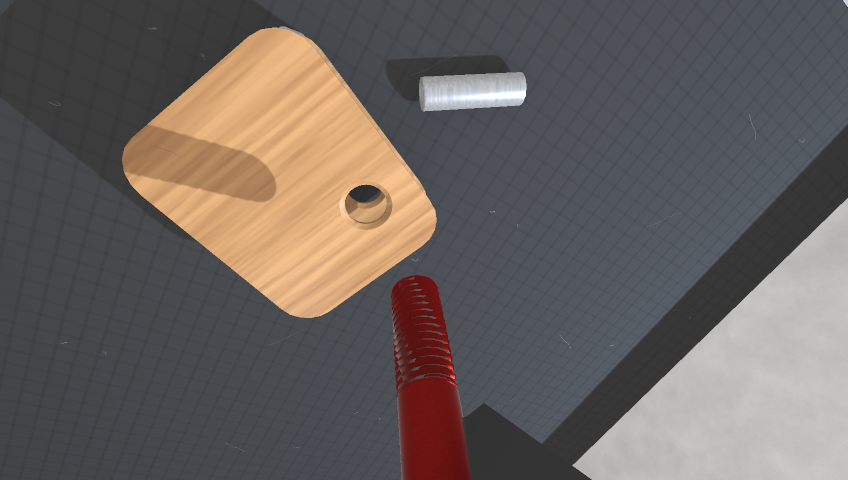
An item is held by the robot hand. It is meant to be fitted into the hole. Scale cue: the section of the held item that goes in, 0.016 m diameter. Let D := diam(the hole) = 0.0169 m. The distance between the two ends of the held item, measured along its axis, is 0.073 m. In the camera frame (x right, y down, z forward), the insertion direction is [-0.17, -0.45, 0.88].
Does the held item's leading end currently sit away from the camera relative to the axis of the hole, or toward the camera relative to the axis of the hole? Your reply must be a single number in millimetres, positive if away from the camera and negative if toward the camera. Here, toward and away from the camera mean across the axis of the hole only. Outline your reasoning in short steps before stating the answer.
Leading end at [414, 291], hole at [366, 206]
Gap along the axis ≈ 40.5 mm
Pushed straight in, it lands at [400, 236]
Its miss has a component of 36.1 px away from the camera
Scale that way ≈ 2.22 px/mm
Offset = 36.1 / 2.22 = 16.3 mm
=> 16.3
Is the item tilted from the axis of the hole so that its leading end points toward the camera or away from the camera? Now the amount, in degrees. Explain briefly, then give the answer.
Leading end at [414, 291]
50 mm back along its center line: [435, 455]
If it were straight, that would be at [450, 427]
The difference has a component of 28.6 px away from the camera
At about 2.9 px/mm, that's 28.6 / 2.9 = 9.9 mm
Its back end leans asin(9.9 / 50) = 11° that way, so its leading end points toward the camera
=> 11° toward
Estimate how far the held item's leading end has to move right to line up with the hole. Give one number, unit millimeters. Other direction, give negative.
-11.5
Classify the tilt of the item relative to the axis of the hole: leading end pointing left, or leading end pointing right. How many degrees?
5° right
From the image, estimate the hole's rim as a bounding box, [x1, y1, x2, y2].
[344, 185, 387, 225]
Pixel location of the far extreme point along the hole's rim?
[370, 225]
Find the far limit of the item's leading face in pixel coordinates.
[417, 305]
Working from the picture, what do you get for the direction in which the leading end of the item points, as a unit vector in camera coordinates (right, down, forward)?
[-0.11, -0.62, 0.77]
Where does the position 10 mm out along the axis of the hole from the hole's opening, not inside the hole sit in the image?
[367, 215]
